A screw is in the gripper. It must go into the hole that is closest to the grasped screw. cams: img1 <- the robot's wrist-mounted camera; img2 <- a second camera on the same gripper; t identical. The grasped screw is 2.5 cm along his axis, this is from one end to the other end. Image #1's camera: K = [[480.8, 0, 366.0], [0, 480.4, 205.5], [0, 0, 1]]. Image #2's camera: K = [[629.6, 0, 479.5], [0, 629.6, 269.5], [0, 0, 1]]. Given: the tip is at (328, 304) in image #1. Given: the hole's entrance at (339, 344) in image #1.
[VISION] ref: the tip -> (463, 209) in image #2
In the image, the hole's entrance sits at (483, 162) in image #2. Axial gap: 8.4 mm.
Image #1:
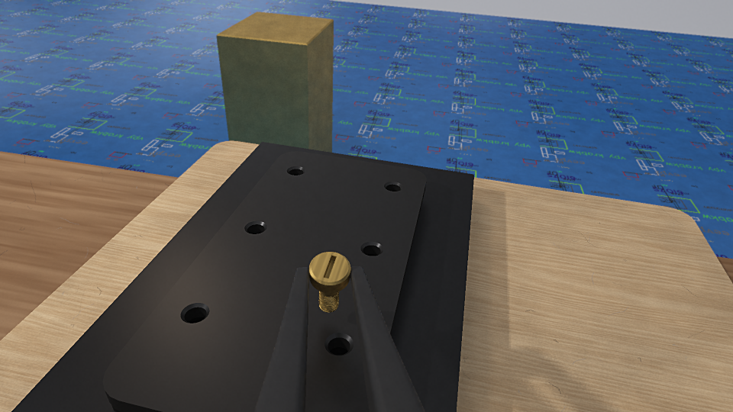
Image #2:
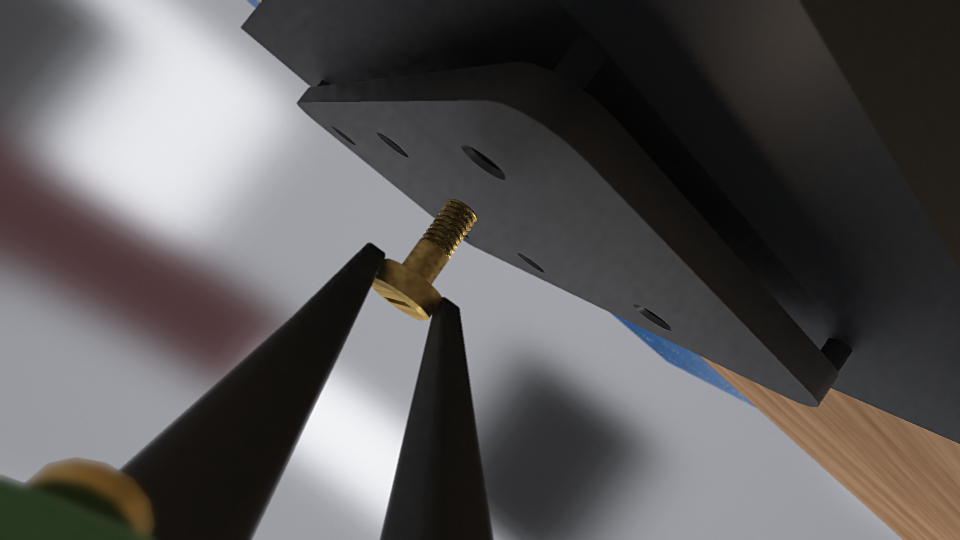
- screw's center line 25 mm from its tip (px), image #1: (330, 267)
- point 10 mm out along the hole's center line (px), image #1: (339, 326)
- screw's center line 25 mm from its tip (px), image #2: (398, 300)
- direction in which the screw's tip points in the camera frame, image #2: [0.54, -0.79, 0.28]
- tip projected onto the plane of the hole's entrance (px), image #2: (485, 179)
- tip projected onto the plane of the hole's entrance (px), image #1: (328, 318)

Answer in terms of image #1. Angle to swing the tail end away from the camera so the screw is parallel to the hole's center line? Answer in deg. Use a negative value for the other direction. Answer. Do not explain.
+12

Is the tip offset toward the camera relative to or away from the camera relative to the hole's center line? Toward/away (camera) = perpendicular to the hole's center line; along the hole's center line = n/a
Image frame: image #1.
away

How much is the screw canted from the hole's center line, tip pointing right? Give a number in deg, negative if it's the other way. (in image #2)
-1

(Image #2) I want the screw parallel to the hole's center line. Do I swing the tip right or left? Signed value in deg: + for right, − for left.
+1
